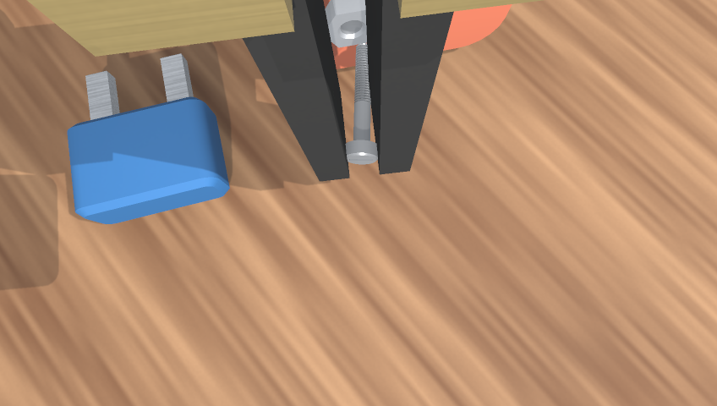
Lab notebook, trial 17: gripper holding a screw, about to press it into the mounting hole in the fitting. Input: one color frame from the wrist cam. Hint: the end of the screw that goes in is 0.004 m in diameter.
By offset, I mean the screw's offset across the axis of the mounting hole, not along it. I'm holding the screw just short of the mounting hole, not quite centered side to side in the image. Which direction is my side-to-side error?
Rightward.
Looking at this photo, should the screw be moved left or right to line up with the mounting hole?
It should be moved left.
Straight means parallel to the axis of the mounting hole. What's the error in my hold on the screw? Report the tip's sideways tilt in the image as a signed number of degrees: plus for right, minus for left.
12°
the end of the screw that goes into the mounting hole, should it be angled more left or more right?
left
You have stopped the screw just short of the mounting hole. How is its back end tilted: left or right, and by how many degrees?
Left, 12°
